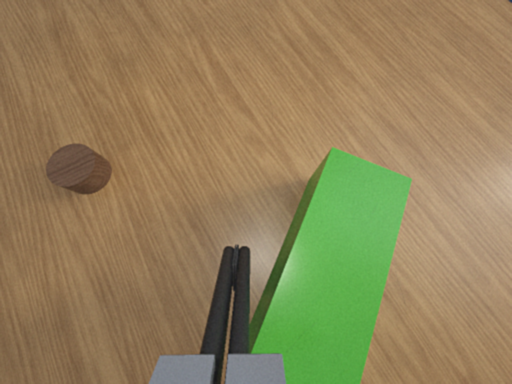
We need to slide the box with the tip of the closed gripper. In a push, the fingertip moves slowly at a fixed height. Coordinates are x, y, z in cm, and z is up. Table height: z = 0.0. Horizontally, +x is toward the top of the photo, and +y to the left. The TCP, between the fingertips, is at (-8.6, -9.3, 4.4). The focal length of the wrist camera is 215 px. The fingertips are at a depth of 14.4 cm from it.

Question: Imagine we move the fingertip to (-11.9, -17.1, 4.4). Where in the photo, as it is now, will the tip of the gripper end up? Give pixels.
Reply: (359, 312)

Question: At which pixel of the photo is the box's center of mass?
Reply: (321, 263)

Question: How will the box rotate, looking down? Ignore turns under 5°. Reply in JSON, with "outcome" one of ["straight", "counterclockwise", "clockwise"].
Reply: {"outcome": "counterclockwise"}

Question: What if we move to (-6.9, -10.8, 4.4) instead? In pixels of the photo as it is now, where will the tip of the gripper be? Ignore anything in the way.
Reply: (259, 230)

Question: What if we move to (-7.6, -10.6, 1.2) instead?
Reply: (255, 244)

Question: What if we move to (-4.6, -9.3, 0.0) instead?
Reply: (241, 211)

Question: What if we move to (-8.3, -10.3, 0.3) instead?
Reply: (251, 253)

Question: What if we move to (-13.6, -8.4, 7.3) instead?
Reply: (210, 368)

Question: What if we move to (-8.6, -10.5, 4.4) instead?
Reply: (255, 256)
